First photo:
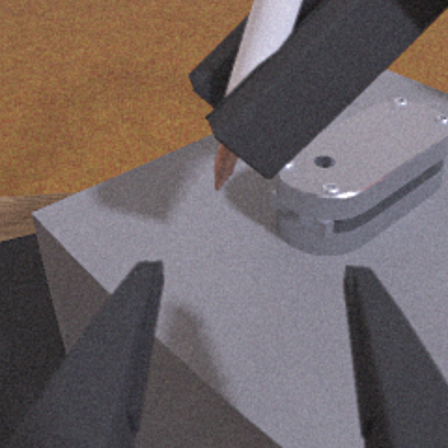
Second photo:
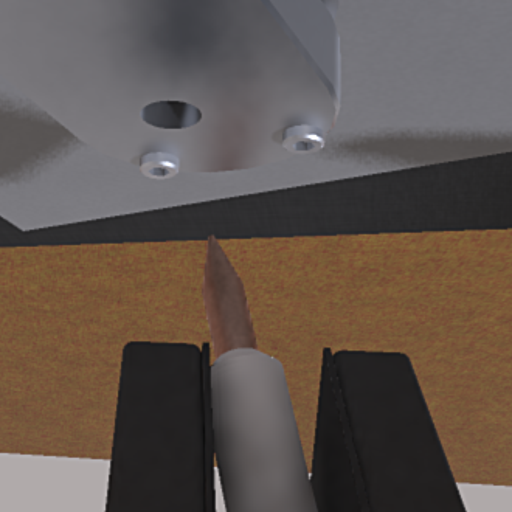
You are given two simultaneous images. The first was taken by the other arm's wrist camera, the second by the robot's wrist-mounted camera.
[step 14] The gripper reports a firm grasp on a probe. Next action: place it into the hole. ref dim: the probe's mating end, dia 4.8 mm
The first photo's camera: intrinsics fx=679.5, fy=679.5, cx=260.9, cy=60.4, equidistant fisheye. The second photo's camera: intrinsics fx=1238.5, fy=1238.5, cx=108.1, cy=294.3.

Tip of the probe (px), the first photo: (216, 190)
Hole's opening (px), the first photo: (324, 161)
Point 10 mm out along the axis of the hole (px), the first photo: (326, 128)
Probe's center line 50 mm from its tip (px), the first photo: (274, 11)
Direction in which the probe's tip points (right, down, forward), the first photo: [-0.27, 0.82, 0.51]
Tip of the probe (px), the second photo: (211, 237)
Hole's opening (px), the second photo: (171, 115)
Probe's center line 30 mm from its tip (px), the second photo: (263, 473)
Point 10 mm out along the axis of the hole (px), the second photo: (166, 213)
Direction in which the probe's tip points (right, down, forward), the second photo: [-0.13, -0.84, 0.53]
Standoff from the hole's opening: 0 mm
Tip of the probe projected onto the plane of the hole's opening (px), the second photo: (211, 234)
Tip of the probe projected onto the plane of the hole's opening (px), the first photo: (216, 191)
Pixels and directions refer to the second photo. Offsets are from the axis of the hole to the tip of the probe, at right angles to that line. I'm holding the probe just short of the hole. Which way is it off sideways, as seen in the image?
Right.
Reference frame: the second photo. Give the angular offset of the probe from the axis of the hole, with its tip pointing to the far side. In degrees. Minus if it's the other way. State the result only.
+13
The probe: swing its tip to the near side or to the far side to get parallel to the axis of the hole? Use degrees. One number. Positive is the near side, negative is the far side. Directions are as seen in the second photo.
+13
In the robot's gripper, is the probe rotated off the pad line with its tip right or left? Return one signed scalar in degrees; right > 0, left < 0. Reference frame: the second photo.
-11
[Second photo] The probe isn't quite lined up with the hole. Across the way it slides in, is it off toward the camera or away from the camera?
away
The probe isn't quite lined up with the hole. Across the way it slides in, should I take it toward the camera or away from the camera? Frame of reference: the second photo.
toward
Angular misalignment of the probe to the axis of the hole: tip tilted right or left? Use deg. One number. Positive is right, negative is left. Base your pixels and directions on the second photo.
-11
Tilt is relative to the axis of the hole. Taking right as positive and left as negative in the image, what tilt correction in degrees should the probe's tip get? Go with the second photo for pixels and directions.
11°
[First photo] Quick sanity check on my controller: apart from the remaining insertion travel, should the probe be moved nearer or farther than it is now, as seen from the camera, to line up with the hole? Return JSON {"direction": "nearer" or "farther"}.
{"direction": "farther"}
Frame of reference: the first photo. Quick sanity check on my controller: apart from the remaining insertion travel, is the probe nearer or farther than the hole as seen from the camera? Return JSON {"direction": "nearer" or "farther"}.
{"direction": "nearer"}
